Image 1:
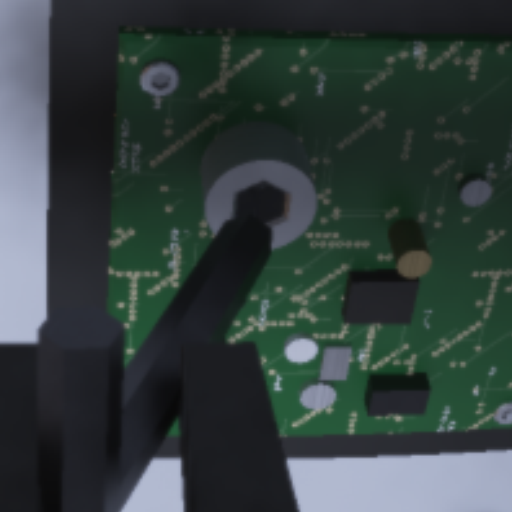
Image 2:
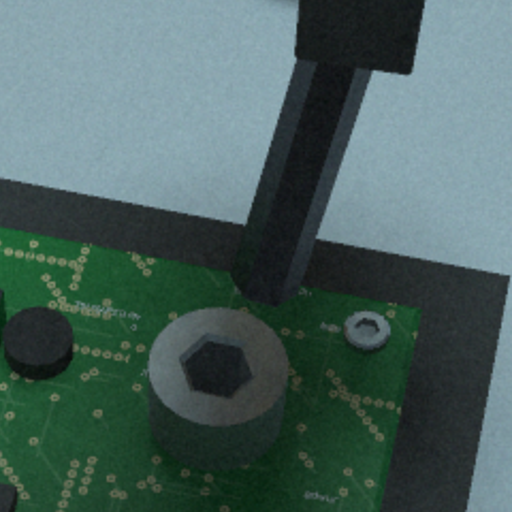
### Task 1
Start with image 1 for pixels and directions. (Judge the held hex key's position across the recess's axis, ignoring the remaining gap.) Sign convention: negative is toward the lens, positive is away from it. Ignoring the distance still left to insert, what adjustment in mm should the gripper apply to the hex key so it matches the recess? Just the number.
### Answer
4
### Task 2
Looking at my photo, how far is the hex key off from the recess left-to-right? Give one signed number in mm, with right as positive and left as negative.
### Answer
-2 mm
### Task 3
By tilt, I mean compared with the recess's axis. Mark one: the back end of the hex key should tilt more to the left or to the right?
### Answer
right
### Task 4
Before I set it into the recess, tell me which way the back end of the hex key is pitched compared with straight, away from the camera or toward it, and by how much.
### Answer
Toward the camera by 13°
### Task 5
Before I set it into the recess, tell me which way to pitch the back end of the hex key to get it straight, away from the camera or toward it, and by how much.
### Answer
Away from the camera by 13°
